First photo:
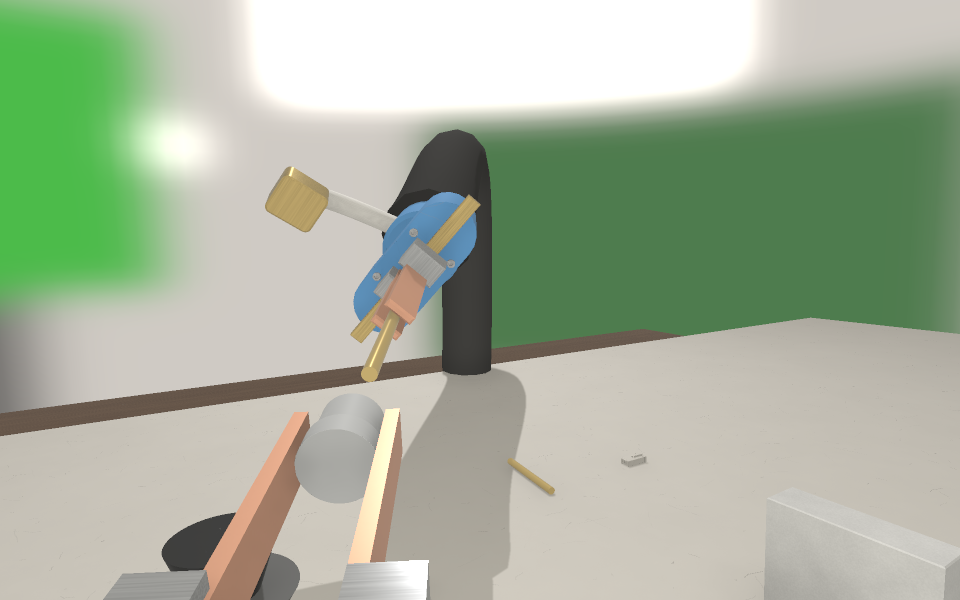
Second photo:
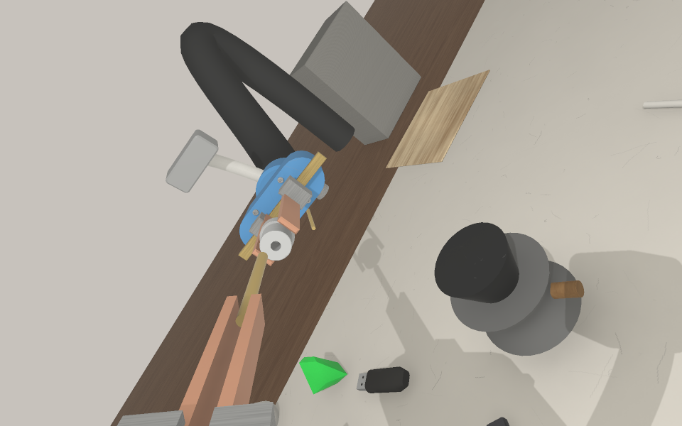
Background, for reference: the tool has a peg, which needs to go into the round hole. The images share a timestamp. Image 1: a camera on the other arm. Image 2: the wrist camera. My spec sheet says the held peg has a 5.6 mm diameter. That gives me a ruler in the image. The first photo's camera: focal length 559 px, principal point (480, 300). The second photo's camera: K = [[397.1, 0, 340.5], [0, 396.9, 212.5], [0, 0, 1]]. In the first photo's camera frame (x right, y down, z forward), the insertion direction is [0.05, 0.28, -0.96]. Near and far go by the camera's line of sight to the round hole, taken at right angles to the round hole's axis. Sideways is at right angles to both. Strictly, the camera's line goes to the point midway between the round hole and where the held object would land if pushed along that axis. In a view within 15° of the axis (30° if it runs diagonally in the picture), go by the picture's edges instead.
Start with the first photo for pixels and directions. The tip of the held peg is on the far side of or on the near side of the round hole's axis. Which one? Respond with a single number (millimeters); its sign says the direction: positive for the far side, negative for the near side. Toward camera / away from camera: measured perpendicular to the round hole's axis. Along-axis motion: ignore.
-6.0
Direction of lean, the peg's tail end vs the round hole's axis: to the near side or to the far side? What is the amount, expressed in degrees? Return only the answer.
Near side, 1°
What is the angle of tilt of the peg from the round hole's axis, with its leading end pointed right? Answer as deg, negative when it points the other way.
-2
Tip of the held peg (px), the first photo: (369, 374)
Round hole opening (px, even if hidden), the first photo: (353, 421)
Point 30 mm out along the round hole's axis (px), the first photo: (368, 379)
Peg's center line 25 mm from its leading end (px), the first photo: (381, 346)
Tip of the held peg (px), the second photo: (262, 256)
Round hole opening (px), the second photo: (275, 246)
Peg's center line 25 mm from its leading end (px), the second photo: (256, 276)
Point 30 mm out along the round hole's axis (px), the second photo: (272, 265)
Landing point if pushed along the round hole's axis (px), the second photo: (265, 243)
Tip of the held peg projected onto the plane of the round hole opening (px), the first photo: (358, 404)
